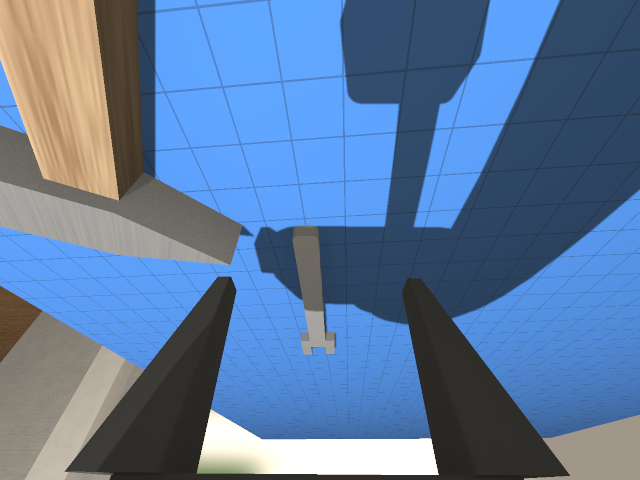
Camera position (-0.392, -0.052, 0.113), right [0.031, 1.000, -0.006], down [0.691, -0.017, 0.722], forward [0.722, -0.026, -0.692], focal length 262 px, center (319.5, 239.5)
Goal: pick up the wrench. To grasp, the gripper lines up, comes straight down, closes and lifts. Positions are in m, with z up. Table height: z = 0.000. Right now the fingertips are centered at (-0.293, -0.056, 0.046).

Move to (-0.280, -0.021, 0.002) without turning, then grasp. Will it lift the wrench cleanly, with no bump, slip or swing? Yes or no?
No
